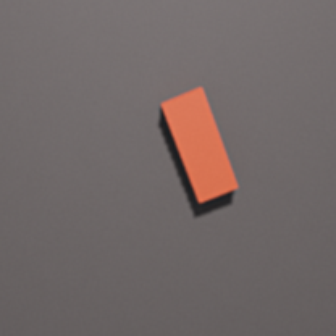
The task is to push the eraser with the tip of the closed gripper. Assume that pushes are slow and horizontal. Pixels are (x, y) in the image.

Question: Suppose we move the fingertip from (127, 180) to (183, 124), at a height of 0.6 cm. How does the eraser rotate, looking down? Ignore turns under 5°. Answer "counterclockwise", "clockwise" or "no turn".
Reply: clockwise
